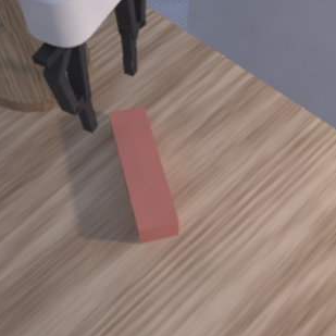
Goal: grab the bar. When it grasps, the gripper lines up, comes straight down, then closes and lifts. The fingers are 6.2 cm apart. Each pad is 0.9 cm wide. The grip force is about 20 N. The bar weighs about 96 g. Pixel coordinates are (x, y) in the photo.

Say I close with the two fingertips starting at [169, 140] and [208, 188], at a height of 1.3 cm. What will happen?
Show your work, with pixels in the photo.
Way in: clear.
Between the pads: nothing. They close 1.2 cm to the side of it.
Answer: The fingers miss it, and close on air.
